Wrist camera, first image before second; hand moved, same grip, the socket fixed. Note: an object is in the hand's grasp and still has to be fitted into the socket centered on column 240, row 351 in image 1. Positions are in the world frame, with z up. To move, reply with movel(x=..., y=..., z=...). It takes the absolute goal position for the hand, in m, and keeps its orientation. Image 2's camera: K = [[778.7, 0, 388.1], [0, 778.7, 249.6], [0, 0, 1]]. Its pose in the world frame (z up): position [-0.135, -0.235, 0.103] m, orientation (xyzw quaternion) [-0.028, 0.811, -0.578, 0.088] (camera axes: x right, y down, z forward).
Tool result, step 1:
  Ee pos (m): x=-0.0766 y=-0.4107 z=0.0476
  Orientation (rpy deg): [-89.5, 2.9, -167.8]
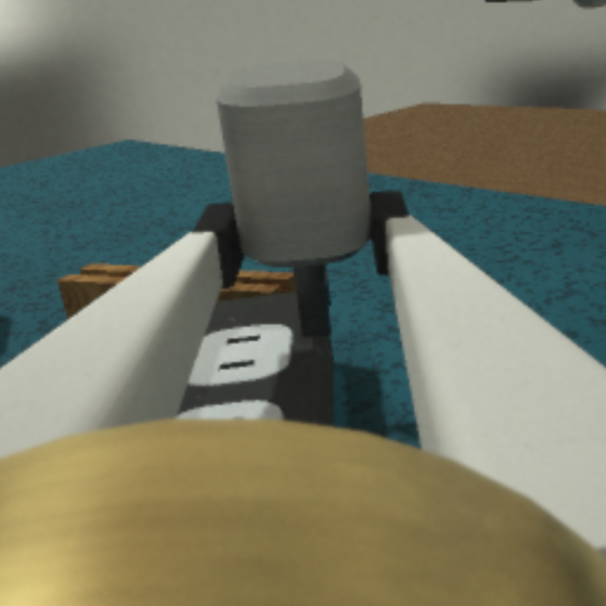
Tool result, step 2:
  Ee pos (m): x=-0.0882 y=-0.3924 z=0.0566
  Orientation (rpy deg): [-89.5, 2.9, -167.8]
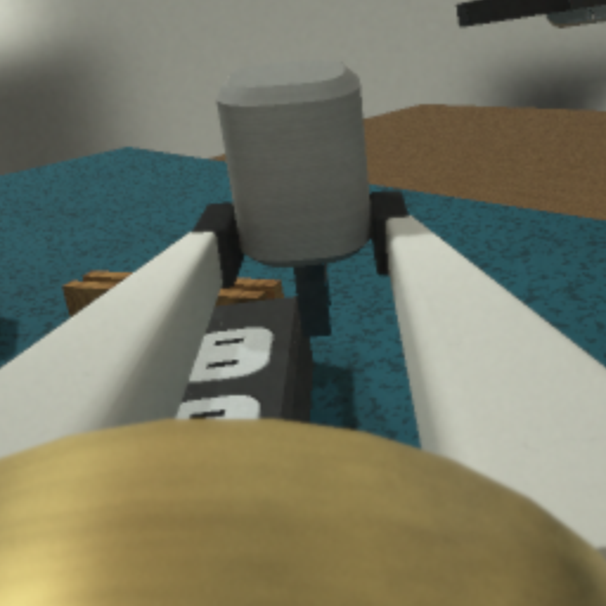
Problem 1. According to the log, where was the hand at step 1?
x=-0.0766 y=-0.4107 z=0.0476

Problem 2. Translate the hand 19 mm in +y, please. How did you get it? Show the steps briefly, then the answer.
Now at x=-0.0882 y=-0.3924 z=0.0566
Move by x=0.0000 y=0.0190 z=0.0000
x: -0.0882 + 0.0000 = -0.0882
y: -0.3924 + 0.0190 = -0.3734
z: 0.0566 + 0.0000 = 0.0566
Answer: movel(x=-0.0882, y=-0.3734, z=0.0566)
